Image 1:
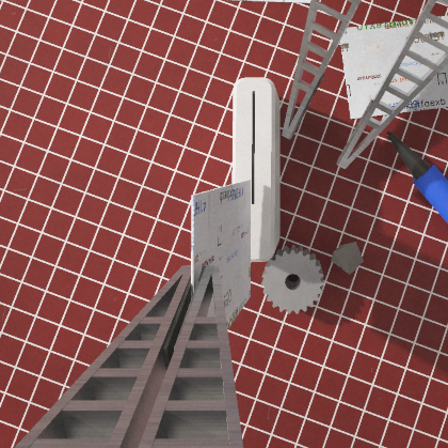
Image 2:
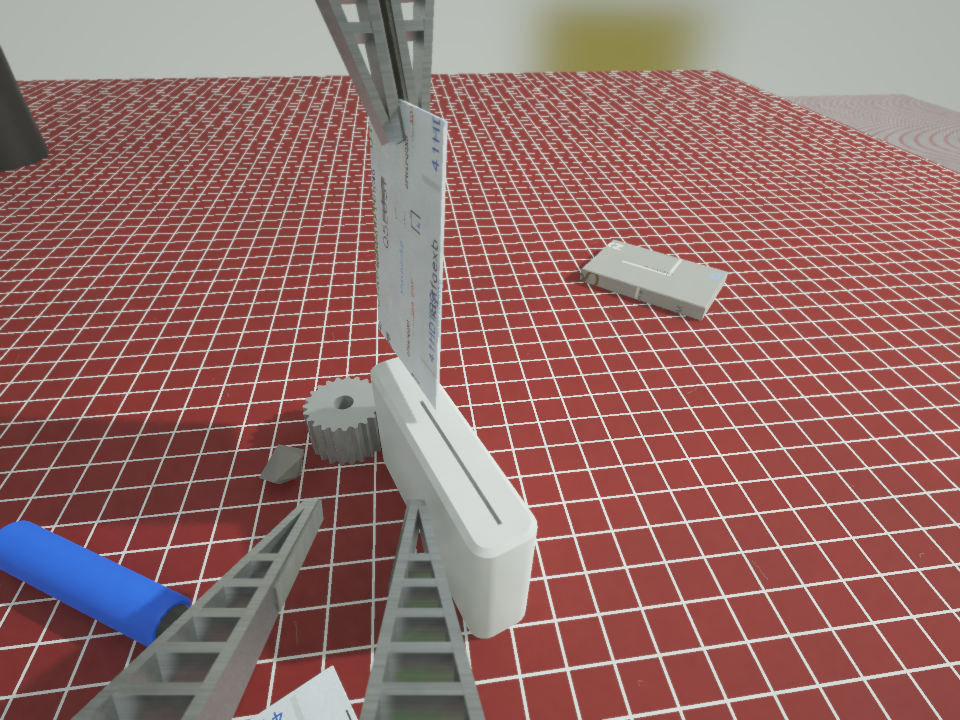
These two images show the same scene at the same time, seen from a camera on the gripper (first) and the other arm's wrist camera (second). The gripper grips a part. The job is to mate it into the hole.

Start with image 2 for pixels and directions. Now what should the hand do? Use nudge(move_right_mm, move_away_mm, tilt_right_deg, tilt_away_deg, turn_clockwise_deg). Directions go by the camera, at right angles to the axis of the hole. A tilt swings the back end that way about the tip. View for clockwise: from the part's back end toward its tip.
nudge(14.5, -39.9, -4, -4, 0)
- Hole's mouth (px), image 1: (253, 146)
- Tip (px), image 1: (249, 237)
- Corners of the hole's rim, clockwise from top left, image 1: (252, 93), (255, 93), (254, 201), (251, 201)
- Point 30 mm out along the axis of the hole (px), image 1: (246, 143)
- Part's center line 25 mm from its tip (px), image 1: (238, 247)
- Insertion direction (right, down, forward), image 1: [-0.01, 0.08, 1.00]
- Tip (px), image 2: (405, 365)
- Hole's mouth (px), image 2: (455, 455)
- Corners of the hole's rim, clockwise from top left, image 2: (420, 403), (423, 402), (500, 520), (496, 522)
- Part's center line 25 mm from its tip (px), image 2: (404, 303)
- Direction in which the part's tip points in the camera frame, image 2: [-0.07, 0.82, 0.57]
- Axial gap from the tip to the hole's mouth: 4 mm
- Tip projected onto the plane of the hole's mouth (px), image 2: (406, 374)
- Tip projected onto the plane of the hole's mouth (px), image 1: (250, 236)
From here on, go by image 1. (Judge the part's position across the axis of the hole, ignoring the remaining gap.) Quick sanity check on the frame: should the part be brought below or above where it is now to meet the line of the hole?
Above
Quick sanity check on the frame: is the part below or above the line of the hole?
Below
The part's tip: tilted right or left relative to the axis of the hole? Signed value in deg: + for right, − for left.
5
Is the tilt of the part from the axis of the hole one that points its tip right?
Yes
